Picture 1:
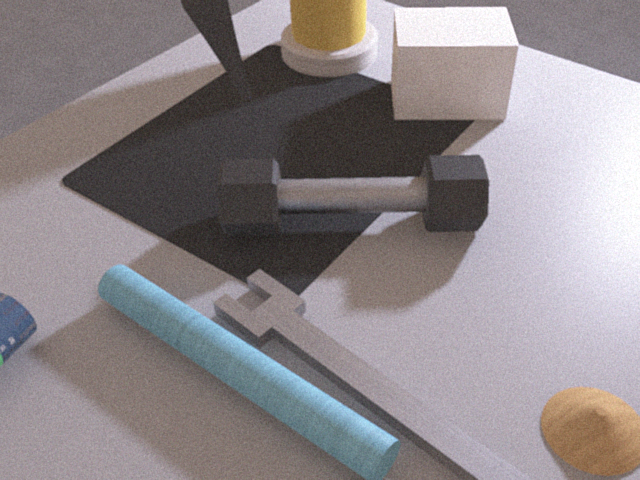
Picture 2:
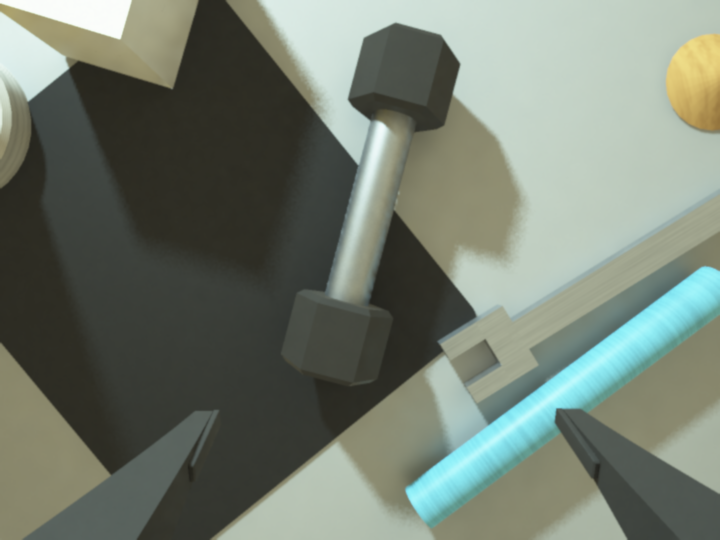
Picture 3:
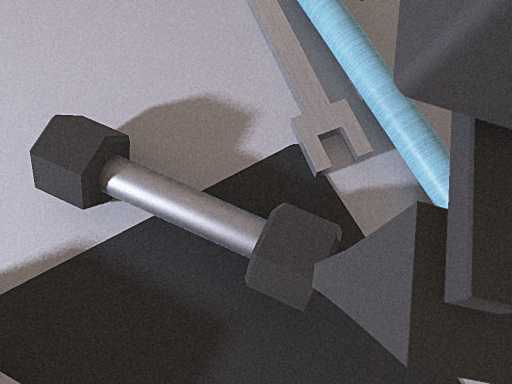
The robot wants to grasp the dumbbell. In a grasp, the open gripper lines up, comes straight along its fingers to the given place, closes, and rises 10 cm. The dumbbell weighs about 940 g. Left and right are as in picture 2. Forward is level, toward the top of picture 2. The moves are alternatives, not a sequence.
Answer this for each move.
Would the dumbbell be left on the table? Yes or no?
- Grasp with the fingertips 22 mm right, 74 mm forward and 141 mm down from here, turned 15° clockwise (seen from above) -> No
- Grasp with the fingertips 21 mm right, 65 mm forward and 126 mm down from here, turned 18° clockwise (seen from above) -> No
